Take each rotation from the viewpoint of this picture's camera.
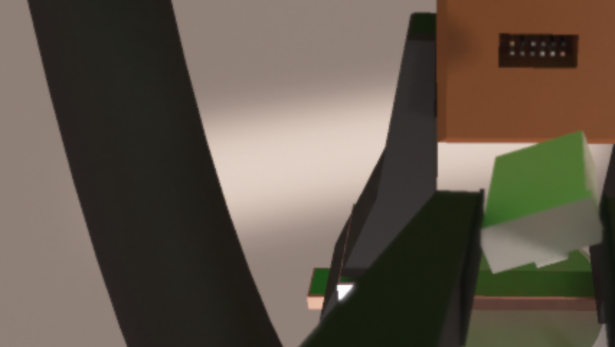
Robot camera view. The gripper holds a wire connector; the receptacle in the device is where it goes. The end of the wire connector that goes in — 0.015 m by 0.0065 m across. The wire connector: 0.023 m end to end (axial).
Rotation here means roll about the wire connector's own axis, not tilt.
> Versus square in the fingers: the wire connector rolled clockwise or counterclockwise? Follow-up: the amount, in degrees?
21° counterclockwise
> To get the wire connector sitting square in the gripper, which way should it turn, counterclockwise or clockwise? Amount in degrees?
21° clockwise
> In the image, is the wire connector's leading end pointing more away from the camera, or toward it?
Away
